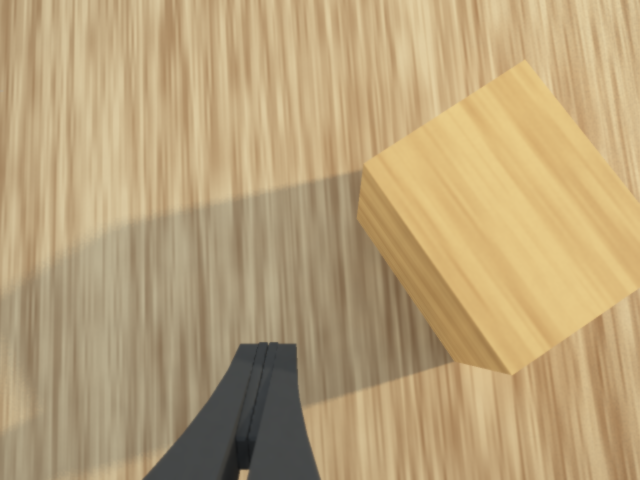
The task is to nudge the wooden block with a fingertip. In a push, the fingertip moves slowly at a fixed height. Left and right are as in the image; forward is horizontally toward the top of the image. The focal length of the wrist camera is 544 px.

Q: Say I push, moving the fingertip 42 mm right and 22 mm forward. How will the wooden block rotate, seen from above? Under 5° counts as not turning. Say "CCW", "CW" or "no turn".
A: no turn

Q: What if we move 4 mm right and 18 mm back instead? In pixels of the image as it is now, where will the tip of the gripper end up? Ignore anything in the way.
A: (287, 439)

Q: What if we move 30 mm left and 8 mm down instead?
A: (153, 353)
